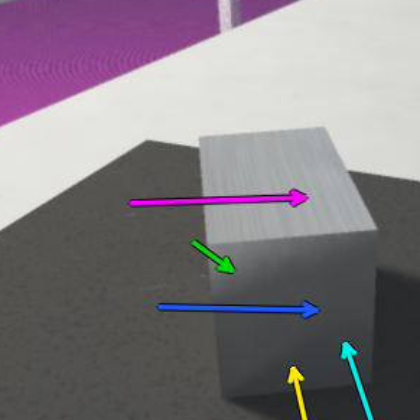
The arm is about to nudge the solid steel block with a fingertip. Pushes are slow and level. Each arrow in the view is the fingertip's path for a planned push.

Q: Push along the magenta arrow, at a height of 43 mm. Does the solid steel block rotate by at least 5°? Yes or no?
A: Yes
